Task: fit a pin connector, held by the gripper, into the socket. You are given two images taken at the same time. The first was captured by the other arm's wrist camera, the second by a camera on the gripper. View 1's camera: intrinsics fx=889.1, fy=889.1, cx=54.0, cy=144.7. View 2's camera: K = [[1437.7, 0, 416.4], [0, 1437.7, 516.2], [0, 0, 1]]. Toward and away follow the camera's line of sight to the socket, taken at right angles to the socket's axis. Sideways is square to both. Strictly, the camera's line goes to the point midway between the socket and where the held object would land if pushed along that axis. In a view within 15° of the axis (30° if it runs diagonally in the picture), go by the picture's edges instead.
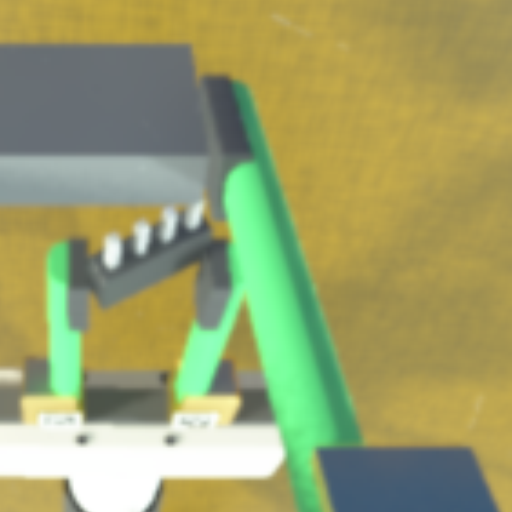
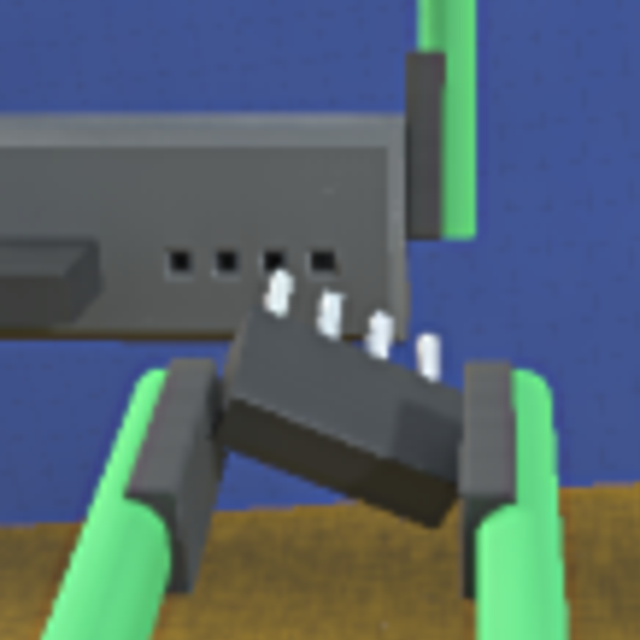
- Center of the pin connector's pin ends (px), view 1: (156, 218)
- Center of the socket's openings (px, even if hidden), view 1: (77, 141)
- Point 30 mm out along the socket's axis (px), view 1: (76, 227)
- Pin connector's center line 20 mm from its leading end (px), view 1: (150, 249)
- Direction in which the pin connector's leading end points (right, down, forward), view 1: [-0.02, -0.49, -0.87]
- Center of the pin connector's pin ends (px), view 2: (355, 311)
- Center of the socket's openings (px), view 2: (250, 263)
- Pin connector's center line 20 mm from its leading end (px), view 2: (346, 390)
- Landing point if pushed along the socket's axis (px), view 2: (368, 265)
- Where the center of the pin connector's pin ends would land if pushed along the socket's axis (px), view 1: (164, 141)
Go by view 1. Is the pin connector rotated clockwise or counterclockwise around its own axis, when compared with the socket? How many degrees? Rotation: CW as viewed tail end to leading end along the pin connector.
27° clockwise
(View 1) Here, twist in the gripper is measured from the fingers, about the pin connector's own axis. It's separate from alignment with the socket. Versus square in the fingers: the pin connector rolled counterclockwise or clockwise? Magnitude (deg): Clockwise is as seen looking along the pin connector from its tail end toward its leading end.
27° clockwise
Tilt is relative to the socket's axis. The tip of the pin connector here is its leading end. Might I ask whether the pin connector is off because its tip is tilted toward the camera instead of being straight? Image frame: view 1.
Yes
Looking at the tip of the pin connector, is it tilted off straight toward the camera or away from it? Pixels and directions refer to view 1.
Toward
